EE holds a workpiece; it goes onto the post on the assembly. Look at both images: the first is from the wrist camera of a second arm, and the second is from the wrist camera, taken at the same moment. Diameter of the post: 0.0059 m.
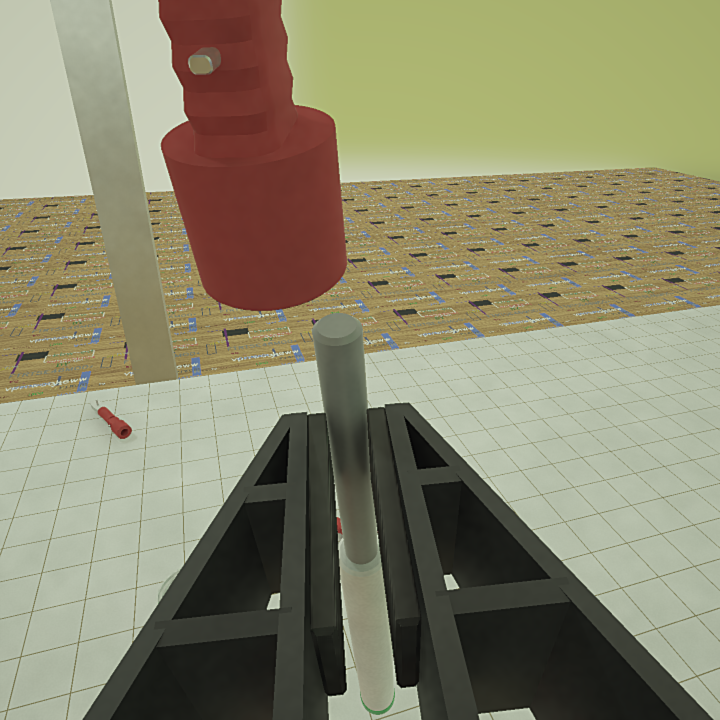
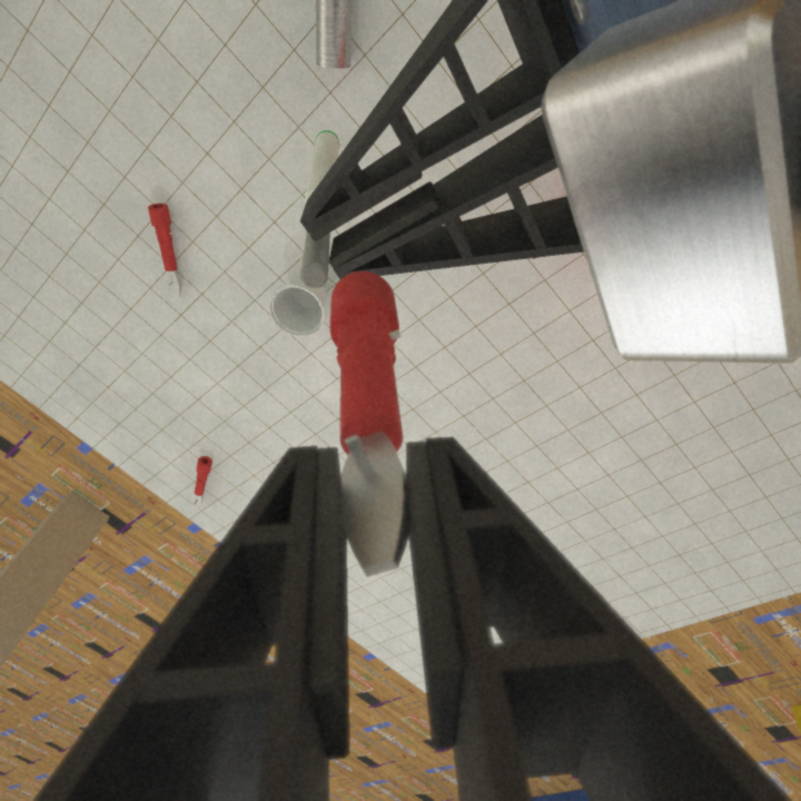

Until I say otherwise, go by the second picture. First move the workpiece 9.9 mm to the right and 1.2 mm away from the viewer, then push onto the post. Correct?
No. That move goes the wrong way. Shift the workpiece 9.9 mm to the left and 1.2 mm away from the viewer. Then guide it straight on.
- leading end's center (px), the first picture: [275, 269]
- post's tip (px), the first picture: [336, 325]
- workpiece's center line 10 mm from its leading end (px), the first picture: [253, 154]
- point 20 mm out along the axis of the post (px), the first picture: [317, 152]
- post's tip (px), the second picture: [314, 276]
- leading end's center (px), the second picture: [362, 301]
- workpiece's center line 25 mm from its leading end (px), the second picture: [367, 368]
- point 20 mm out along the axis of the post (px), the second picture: [309, 319]
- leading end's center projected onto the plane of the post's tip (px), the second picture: [361, 273]
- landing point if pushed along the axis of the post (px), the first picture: [296, 382]
